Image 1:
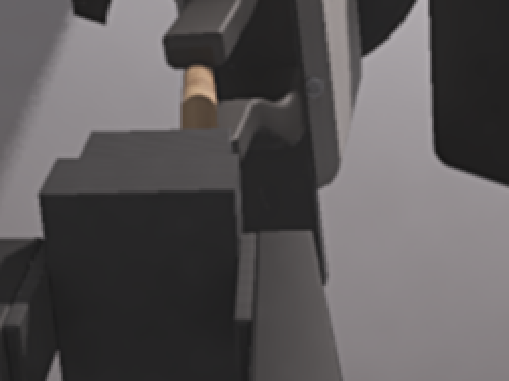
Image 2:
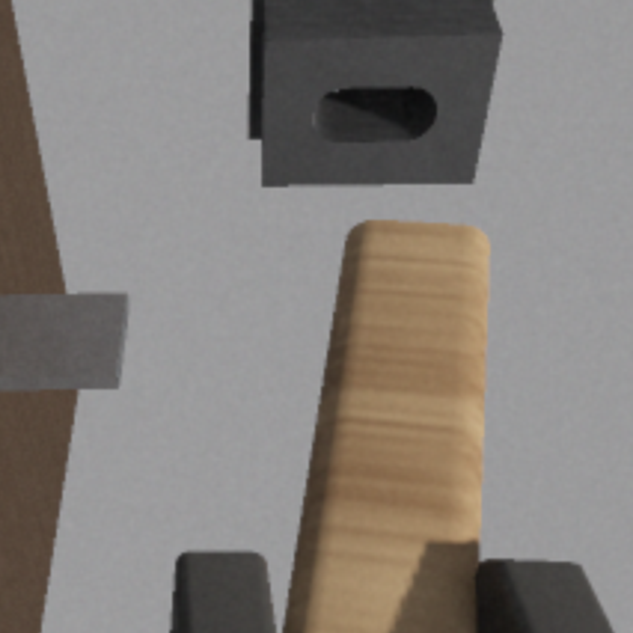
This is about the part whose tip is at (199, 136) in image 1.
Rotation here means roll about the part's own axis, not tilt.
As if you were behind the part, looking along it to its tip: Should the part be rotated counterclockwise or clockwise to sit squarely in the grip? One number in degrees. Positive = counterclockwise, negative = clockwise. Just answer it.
-7.0
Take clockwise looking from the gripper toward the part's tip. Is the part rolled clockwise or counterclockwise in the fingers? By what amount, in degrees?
counterclockwise, 7.0°
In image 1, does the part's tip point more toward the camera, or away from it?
toward
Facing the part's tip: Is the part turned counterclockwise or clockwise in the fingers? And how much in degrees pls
clockwise, 7.0°
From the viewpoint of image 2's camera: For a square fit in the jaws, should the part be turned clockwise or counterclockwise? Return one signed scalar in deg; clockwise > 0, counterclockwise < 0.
7.0
